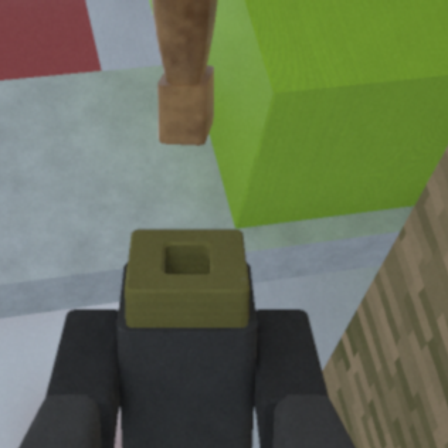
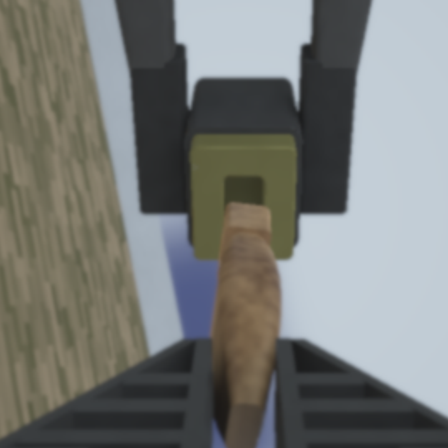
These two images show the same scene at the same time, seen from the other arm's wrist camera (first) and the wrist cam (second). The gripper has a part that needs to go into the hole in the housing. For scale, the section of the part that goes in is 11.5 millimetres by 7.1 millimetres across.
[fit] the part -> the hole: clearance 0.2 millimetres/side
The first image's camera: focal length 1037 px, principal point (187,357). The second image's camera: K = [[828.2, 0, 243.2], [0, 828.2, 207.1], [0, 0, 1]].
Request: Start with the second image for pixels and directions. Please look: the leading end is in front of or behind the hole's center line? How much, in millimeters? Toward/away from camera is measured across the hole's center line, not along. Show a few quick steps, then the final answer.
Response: The second image: leading end at (243,234), hole at (243,206)
The first image: leading end at (186,132), hole at (187,257)
Let g be the gap along the axis, d the offset away from the second image's camera, and s the offset to the right in the second image
s ≈ 0.1 mm
In the second image it looks 4.6 mm out along the axis: 0.44 g + 0.9 d = 4.6
In the first image it looks 18.7 mm out along the axis: 0.9 g + 0.43 d = 18.7
Solving: g = 23.9 mm, d = -6.6 mm
So: 6.6 mm in front
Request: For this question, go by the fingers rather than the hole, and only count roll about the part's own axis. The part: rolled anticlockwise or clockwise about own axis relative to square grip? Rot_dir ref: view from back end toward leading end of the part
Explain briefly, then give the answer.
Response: Across its leading end, its midline runs from (223,232) to (264,237)
Square in the fingers, that would run from (222,234) to (264,234)
So it's rolled about 8° clockwise
So: clockwise
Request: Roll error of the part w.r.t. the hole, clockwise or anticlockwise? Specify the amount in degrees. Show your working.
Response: Across its leading end, its midline runs from (223,232) to (264,237)
Matched to the hole, that would run from (222,234) to (264,234)
So it's rolled about 8° clockwise
So: 8° clockwise
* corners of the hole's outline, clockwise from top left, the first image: (165,242), (208,242), (210,273), (164,273)
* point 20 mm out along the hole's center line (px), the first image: (187,142)
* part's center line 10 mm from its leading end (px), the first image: (186,66)
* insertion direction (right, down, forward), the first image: [0.00, 0.86, 0.51]
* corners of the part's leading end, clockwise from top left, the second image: (227,201), (269,207), (259,266), (218,261)
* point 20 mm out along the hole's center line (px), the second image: (243,257)
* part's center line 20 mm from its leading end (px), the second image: (243,301)
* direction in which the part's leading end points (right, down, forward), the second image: [0.00, -0.44, 0.90]
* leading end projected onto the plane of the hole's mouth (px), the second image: (243,175)
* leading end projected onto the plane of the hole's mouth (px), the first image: (186,274)
